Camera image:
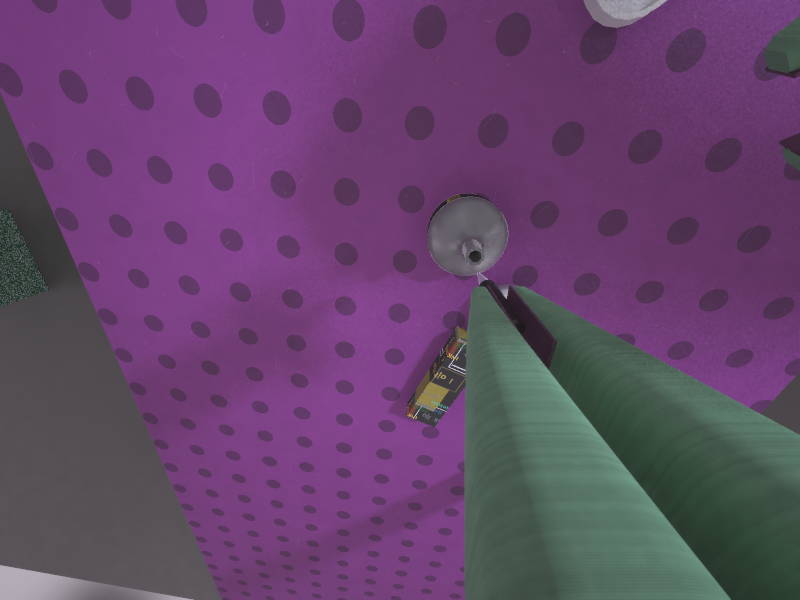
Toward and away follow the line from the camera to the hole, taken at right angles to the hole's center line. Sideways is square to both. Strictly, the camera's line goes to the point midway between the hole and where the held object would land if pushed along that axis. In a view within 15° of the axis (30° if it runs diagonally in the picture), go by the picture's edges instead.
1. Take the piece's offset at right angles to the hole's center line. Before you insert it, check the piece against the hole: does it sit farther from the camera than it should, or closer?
Farther

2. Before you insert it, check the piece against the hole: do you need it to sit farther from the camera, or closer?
Closer

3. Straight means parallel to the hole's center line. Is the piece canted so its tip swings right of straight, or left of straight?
Left

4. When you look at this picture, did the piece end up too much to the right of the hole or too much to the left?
left

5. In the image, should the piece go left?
No
